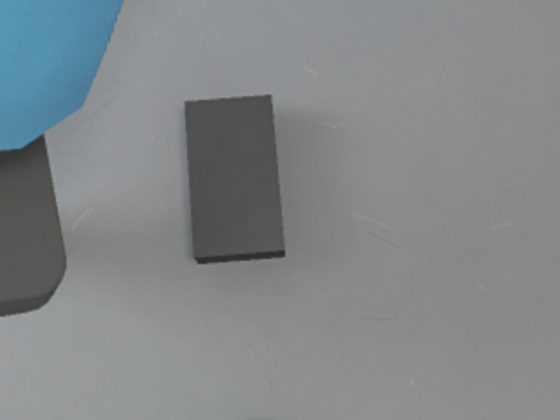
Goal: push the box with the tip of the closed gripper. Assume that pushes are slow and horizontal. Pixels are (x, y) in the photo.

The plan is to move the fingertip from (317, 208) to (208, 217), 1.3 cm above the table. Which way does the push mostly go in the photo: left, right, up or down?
left

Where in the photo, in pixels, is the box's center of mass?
(234, 179)

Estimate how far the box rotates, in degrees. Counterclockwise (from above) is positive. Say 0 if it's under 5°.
-45
